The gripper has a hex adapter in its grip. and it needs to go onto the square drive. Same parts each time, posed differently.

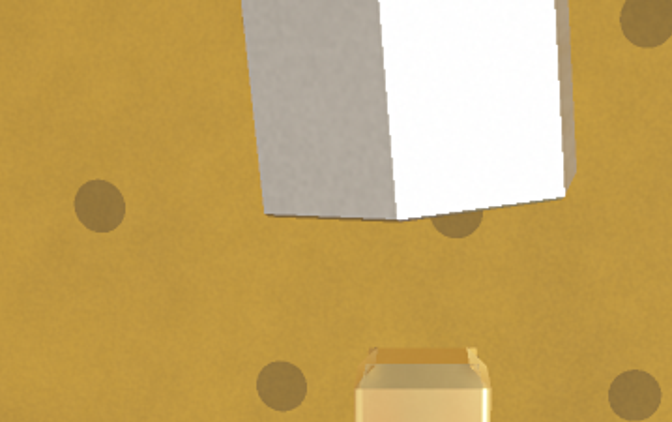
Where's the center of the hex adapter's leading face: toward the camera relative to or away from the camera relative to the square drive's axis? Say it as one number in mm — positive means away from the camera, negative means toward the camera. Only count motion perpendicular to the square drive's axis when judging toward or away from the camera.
-6.9
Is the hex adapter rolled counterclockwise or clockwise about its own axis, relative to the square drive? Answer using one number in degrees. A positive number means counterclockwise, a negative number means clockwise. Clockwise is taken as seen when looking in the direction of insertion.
-9
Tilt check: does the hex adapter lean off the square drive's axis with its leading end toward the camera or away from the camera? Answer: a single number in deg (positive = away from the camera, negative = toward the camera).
+3

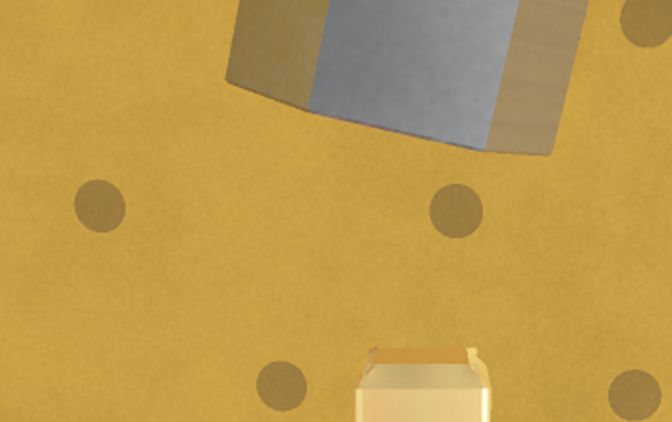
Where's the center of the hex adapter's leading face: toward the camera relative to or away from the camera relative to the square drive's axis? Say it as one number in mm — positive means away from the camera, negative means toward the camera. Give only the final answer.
-4.3
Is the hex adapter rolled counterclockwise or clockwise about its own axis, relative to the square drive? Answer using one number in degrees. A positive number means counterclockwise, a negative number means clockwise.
-27
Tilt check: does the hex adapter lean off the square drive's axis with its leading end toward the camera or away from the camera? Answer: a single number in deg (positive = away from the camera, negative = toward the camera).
+1

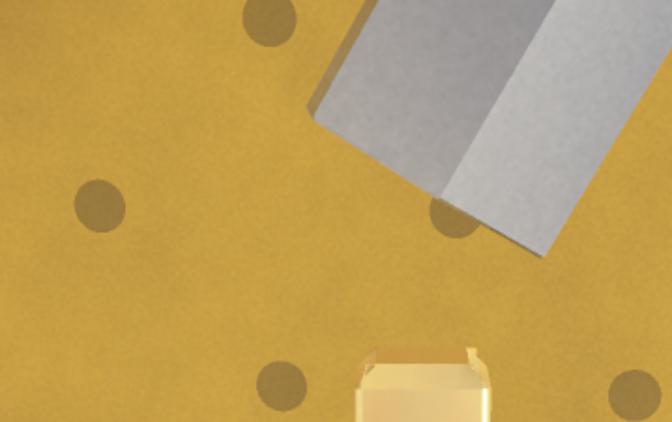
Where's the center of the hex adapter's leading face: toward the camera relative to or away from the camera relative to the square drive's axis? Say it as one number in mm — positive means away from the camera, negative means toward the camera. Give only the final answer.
+12.1
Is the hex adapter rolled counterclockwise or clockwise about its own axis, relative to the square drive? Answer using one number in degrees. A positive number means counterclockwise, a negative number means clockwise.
+6
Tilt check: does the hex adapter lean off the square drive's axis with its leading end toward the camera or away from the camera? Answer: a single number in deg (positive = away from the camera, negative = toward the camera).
-2

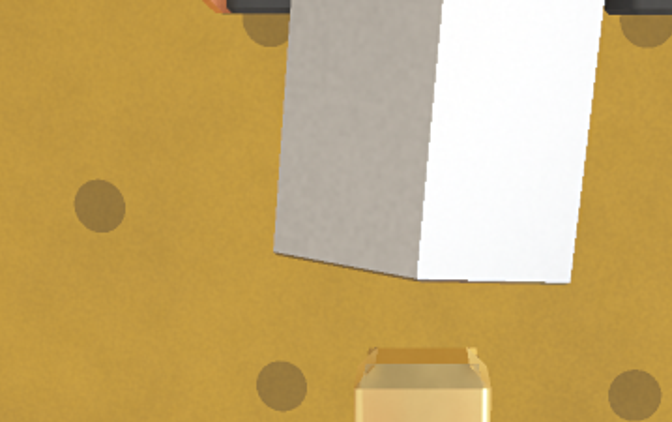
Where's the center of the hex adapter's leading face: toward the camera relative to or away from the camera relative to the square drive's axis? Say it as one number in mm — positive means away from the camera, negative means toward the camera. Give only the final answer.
-5.0
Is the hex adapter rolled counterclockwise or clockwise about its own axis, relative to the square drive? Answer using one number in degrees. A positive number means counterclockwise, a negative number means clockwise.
-3
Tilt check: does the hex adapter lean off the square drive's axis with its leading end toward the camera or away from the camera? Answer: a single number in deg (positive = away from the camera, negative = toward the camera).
0

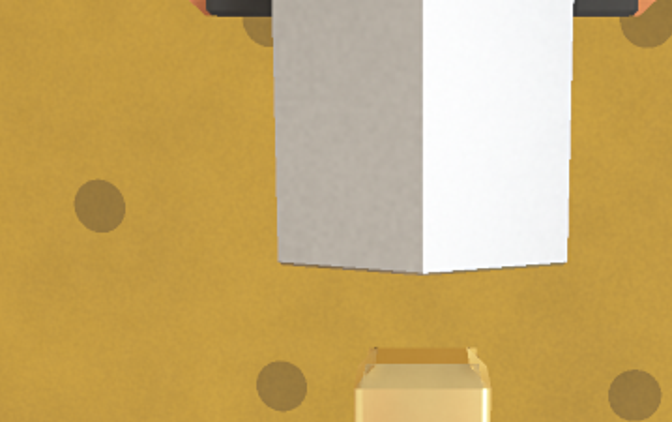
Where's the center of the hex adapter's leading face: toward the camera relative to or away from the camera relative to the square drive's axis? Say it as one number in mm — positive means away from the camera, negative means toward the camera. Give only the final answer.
0.0
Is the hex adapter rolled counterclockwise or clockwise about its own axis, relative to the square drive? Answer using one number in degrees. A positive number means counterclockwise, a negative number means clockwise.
0
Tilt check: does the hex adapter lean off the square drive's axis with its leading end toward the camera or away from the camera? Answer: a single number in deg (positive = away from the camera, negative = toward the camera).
0

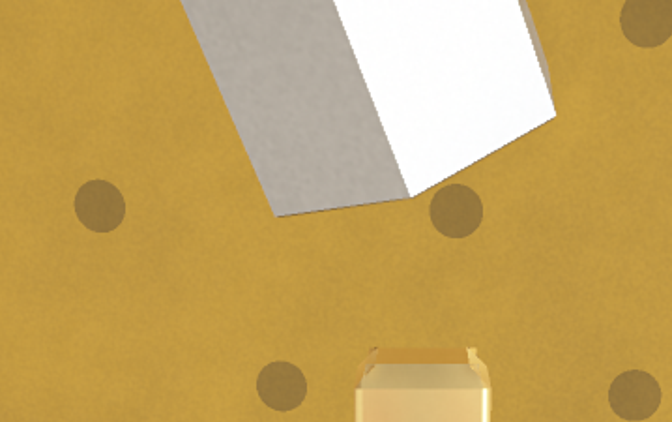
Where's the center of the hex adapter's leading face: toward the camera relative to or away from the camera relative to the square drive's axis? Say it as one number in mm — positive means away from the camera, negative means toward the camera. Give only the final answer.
-3.9
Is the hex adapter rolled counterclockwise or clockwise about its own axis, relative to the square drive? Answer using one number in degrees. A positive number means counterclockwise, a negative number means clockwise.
-4
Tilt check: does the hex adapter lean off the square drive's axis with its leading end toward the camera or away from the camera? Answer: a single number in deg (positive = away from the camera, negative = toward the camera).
+14

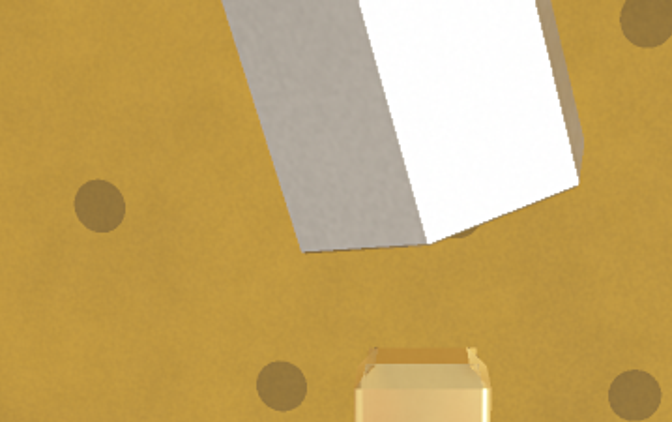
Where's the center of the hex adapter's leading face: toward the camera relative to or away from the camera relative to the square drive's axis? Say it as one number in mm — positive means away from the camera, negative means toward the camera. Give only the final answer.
+0.7
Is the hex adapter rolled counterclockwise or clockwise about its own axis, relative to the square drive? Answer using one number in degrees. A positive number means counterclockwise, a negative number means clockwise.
-8
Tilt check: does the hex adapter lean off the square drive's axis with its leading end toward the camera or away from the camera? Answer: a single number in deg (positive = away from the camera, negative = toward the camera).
+9

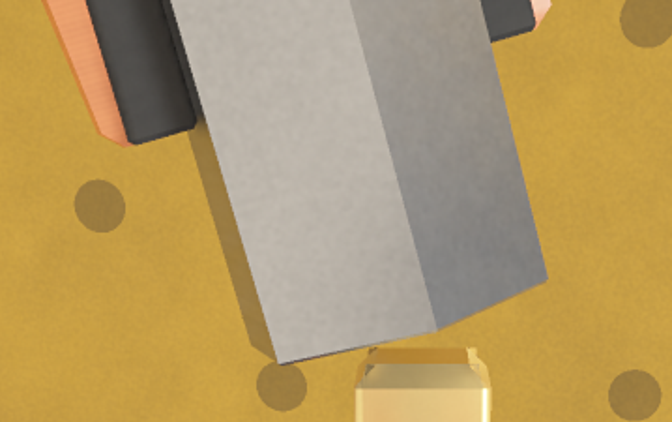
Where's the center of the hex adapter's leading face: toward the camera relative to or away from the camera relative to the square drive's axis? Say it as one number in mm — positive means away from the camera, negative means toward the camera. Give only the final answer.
-2.0
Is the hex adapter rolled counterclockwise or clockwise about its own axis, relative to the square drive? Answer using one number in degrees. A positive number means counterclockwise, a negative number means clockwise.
+15
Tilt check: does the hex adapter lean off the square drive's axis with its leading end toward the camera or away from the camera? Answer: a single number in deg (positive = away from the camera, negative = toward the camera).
+1
